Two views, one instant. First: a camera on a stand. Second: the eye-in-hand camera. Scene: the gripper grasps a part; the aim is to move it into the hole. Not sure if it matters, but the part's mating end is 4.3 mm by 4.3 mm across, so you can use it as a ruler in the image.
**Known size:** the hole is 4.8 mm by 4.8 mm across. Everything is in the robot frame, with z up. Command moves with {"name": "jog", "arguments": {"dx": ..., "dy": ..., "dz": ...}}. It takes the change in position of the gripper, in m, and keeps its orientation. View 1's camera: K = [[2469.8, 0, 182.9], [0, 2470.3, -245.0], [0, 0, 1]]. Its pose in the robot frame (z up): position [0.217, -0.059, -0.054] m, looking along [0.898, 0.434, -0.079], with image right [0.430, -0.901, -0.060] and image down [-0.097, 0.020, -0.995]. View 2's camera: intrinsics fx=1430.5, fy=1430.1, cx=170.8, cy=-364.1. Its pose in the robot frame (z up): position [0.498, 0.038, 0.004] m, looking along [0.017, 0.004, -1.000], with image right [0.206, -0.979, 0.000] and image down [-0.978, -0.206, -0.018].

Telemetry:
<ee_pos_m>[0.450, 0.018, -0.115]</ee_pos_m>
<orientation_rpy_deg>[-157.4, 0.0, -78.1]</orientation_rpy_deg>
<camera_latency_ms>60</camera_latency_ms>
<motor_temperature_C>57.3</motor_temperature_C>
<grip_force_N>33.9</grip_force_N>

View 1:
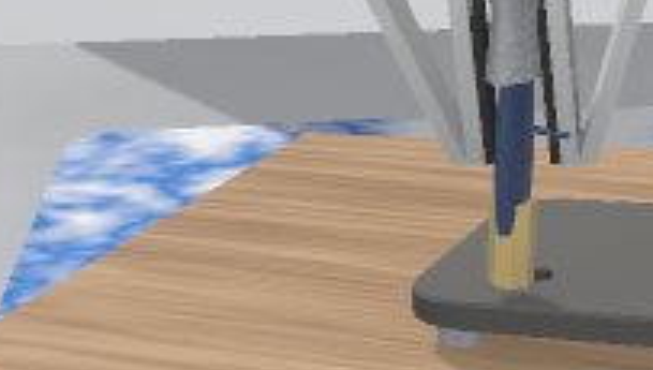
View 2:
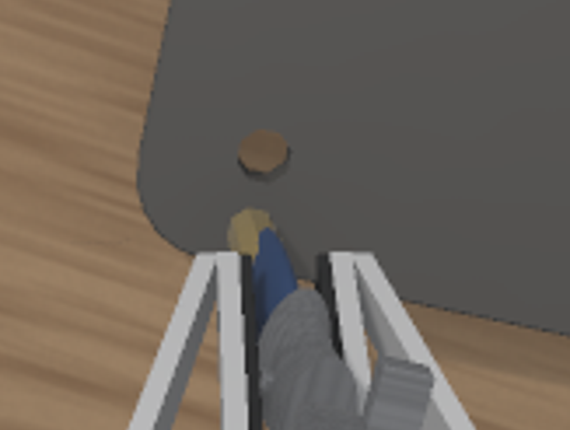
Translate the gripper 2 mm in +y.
{"name": "jog", "arguments": {"dx": 0.000, "dy": 0.002, "dz": 0.000}}
